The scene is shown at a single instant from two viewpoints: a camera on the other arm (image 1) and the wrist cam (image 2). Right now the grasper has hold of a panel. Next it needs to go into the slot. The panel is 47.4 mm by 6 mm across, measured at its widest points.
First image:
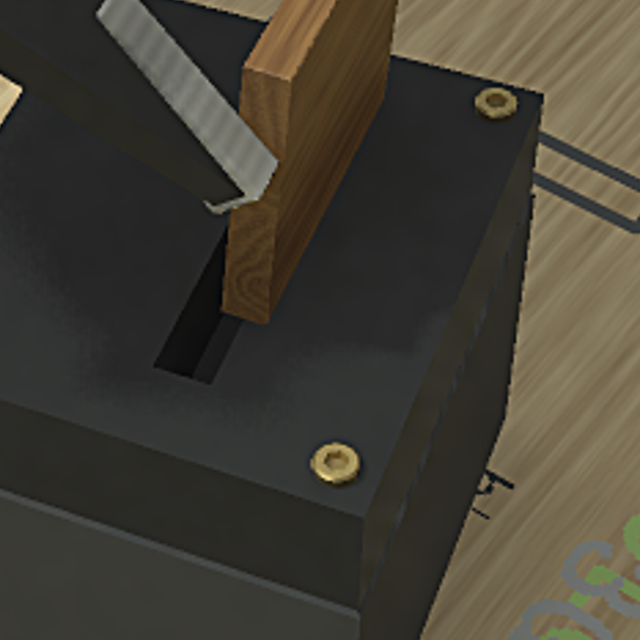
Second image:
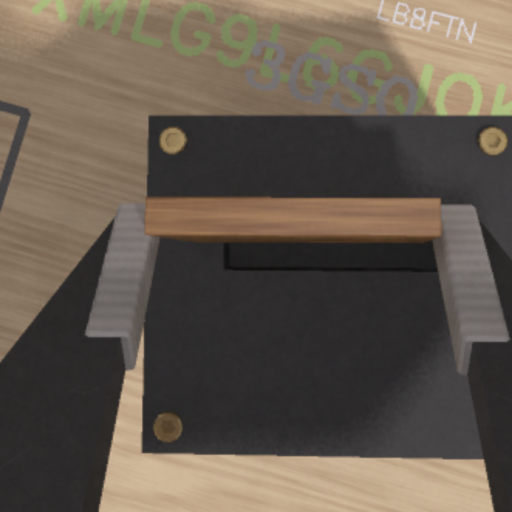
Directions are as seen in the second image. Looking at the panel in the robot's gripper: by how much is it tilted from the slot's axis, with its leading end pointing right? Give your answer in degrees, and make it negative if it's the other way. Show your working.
Leading end at x=304, y=227
30 mm back along its center line: x=295, y=220
If it were straight, that would be at x=306, y=228
The difference has a component of 11.0 px left
At about 5.79 px/mm, that's 11.0 / 5.79 = 1.9 mm
Its rear end leans asin(1.9 / 30) = 4° that way, so its leading end points right
So: 4
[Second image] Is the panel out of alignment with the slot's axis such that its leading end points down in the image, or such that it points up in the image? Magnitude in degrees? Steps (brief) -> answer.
Leading end at x=304, y=227
30 mm back along its center line: x=295, y=220
If it were straight, that would be at x=306, y=228
The difference has a component of 8.0 px up in the image
At about 5.83 px/mm, that's 8.0 / 5.83 = 1.4 mm
Its rear end leans asin(1.4 / 30) = 3° that way, so its leading end points down in the image
So: 3 deg down
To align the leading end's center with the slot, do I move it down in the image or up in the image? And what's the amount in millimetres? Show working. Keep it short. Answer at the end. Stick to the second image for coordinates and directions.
Leading end at x=304, y=227, slot at x=342, y=251
Gap along the axis ≈ 1.8 mm
Pushed straight in, it lands at x=304, y=227
Its miss has a component of 24.0 px up in the image
Scale that way ≈ 4.87 px/mm
Offset = 24.0 / 4.87 = 4.9 mm
So: 4.9 mm down
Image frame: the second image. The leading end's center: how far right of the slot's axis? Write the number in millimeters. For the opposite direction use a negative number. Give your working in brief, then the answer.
Leading end at x=304, y=227, slot at x=342, y=251
Gap along the axis ≈ 1.8 mm
Pushed straight in, it lands at x=304, y=227
Its miss has a component of 38.1 px left
Scale that way ≈ 4.83 px/mm
Offset = 38.1 / 4.83 = 7.9 mm
So: -7.9
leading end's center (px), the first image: x=306, y=200
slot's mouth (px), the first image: x=251, y=240
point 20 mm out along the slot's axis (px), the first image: x=252, y=136
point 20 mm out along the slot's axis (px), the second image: x=348, y=254
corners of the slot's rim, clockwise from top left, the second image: x=223, y=231, x=462, y=232, x=463, y=272, x=223, y=270
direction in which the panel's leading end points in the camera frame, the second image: [0.11, 0.17, 0.98]
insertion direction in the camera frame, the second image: [0.05, 0.13, 0.99]
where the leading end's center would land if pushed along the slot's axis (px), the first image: x=306, y=209
